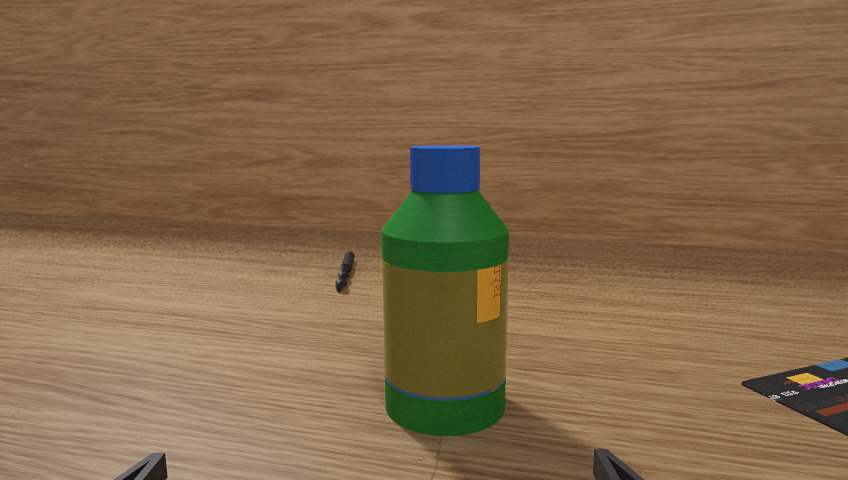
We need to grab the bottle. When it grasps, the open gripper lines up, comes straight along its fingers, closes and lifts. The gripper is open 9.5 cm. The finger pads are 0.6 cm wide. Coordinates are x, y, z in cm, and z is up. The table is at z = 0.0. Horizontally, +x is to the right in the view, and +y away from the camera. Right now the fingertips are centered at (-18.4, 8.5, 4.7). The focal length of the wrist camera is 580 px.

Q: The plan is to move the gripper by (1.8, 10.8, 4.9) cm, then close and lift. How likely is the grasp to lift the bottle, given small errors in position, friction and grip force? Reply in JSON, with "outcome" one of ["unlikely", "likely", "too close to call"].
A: {"outcome": "unlikely"}

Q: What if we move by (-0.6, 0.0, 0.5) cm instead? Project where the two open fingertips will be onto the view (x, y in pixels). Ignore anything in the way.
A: (136, 445) and (566, 441)
